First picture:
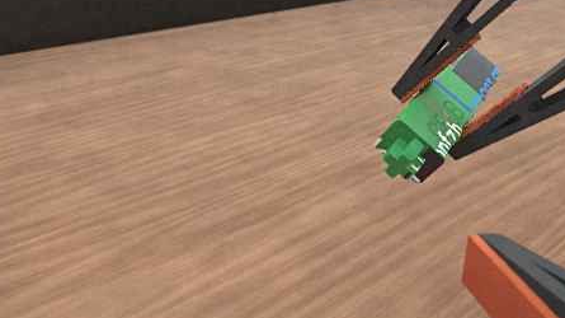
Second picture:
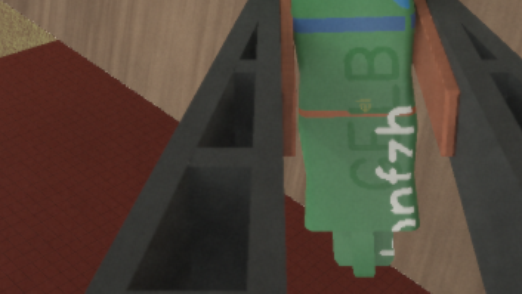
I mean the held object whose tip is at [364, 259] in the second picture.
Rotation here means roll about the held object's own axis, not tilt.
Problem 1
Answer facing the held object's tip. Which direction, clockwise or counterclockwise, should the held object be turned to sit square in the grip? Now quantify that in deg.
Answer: clockwise, 5°
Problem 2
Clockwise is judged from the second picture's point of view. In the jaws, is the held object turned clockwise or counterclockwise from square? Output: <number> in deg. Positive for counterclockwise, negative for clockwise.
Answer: -5
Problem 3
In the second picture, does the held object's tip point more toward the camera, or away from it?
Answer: away
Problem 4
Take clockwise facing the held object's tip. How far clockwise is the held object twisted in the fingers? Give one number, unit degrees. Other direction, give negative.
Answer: -5
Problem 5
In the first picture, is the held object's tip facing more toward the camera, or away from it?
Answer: toward
